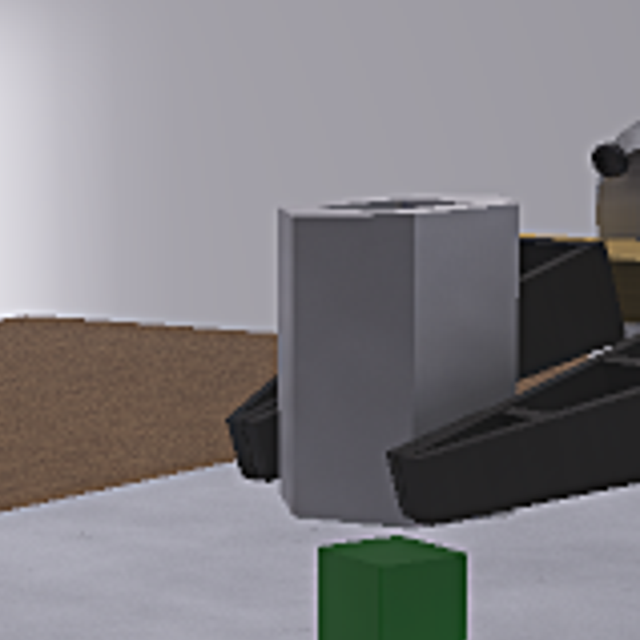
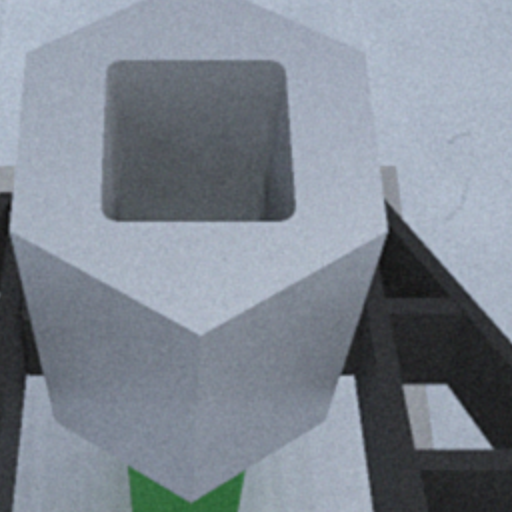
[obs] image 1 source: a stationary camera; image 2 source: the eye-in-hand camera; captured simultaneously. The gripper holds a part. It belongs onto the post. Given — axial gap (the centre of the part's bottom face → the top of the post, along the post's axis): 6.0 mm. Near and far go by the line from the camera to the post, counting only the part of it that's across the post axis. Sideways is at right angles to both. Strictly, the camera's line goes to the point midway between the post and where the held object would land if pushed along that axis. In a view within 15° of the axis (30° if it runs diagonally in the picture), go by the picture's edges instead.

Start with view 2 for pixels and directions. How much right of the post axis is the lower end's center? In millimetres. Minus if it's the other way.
0.0

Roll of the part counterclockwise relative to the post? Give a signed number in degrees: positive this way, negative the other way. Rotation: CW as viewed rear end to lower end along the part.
0

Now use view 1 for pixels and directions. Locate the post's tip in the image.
(391, 550)

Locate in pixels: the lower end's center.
(391, 504)

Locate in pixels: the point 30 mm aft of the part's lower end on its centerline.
(393, 273)

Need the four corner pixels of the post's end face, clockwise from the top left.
(315, 546), (399, 534), (470, 554), (382, 566)

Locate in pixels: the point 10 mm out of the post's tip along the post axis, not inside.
(391, 474)

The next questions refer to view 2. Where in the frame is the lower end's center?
(189, 346)

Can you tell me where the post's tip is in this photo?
(188, 369)

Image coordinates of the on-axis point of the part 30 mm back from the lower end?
(194, 196)

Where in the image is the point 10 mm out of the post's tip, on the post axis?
(189, 330)

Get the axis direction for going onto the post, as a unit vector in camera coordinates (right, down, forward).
[0.00, 0.60, 0.80]

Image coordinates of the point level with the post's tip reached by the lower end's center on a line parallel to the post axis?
(188, 369)

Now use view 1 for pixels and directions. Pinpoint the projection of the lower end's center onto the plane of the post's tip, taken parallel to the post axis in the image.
(391, 550)

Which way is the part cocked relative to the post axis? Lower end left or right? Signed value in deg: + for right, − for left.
0
